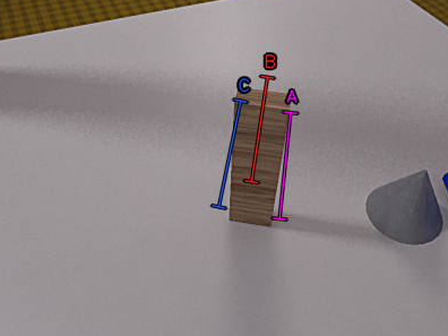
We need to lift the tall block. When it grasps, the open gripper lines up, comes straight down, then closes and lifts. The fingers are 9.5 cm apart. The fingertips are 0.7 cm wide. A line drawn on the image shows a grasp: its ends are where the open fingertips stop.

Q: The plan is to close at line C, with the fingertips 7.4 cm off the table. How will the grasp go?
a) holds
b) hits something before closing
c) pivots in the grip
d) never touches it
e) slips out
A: a
